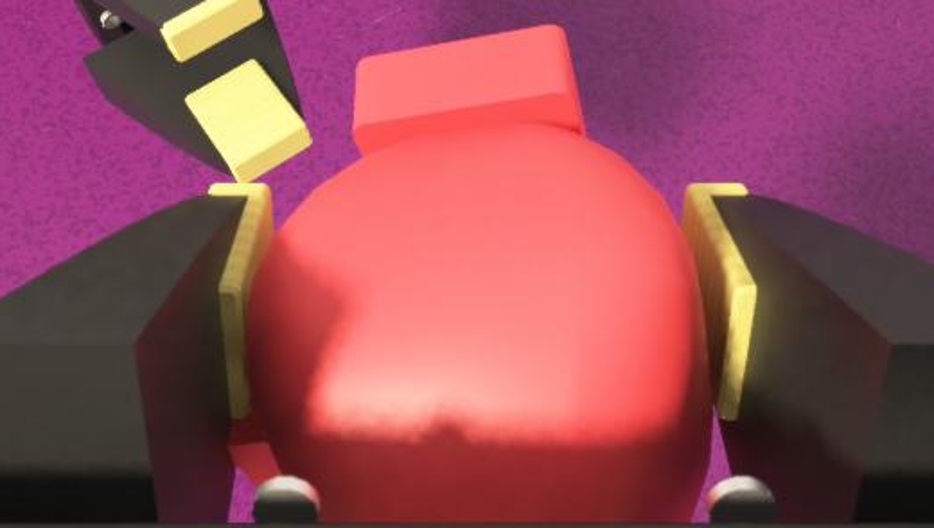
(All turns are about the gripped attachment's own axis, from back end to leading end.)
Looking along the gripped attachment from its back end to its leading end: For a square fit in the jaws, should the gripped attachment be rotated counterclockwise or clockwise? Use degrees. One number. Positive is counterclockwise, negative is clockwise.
-14
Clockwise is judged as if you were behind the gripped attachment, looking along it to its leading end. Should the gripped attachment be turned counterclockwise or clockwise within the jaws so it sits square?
Clockwise
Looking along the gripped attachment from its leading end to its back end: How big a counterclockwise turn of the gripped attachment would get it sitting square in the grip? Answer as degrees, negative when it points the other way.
14
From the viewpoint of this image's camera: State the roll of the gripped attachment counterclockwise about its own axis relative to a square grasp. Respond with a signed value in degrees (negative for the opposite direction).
14
